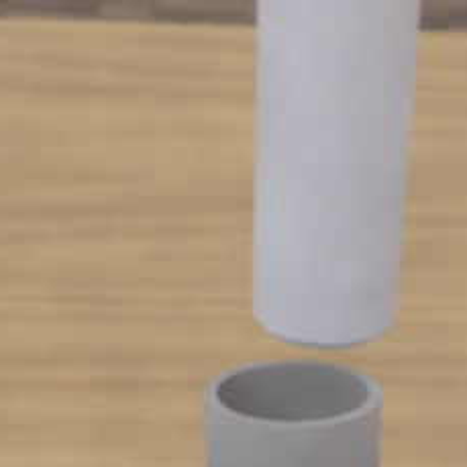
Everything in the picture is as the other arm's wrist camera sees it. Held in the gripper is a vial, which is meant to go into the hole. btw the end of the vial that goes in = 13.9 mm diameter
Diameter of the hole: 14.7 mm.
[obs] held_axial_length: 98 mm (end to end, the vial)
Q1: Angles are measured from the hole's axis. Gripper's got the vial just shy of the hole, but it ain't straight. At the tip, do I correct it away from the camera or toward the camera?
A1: Toward
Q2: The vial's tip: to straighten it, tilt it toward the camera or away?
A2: Toward, by 7°.
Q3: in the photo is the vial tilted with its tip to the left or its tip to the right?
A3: left
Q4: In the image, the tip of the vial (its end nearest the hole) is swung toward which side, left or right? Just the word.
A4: left
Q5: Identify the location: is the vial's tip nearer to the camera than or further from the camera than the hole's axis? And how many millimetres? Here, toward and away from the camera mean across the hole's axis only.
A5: further, 5.8 mm
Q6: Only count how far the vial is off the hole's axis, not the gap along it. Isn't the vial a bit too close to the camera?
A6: No
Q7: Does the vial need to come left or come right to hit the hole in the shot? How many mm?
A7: Left, 3.0 mm
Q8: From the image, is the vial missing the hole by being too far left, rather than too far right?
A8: No
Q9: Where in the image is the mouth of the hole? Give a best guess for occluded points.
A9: (292, 391)
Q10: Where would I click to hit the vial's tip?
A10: (323, 320)
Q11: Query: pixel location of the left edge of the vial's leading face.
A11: (260, 318)
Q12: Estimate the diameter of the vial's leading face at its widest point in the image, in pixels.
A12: 127 px
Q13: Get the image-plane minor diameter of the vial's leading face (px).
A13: 56 px
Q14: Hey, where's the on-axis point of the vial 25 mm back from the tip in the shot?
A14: (336, 62)
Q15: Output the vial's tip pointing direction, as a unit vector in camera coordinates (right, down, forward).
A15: [-0.03, 0.83, 0.55]
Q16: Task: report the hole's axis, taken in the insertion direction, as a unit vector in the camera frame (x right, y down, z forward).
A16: [0.00, 0.89, 0.45]
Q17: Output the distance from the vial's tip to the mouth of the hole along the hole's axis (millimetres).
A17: 5.2 mm
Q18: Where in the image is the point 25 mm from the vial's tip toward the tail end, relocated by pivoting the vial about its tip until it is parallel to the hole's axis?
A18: (327, 55)
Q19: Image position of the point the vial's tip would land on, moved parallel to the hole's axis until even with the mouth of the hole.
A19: (323, 369)
